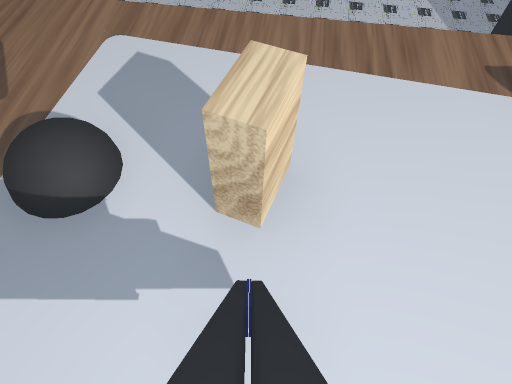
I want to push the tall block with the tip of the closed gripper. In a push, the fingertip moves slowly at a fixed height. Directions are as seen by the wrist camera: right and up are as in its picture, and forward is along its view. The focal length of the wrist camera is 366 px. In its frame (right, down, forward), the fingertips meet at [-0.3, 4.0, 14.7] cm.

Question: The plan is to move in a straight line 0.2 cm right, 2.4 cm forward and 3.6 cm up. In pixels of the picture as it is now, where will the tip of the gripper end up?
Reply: [254, 202]

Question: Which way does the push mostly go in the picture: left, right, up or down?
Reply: up

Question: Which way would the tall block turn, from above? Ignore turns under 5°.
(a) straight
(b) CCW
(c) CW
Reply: a
